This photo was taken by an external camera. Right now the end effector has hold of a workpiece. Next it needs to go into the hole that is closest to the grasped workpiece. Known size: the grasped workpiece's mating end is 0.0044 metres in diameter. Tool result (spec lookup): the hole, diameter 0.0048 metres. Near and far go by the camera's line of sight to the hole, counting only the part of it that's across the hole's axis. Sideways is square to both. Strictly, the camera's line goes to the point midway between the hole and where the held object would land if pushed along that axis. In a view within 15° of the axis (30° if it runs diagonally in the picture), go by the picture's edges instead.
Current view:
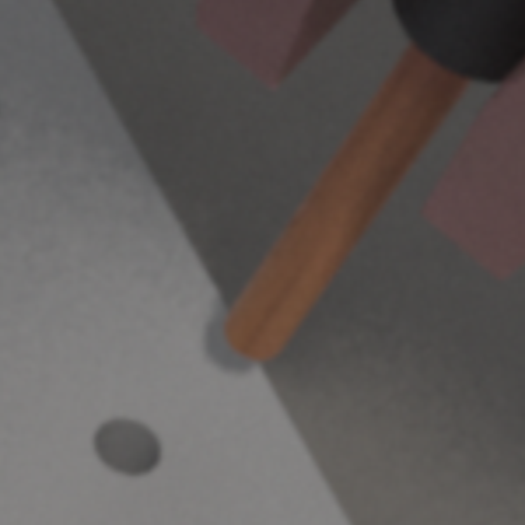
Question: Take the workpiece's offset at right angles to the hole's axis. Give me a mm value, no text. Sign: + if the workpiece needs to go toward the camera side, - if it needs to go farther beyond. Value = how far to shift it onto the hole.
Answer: 6.6
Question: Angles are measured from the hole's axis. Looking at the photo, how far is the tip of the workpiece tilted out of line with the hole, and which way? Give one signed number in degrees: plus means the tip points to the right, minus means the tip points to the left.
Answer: -5.3°
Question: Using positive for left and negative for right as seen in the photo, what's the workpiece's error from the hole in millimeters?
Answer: -4.8 mm
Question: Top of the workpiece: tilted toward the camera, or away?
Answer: Toward
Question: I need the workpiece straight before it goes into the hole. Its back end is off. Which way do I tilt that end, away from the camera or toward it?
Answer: Away from the camera.
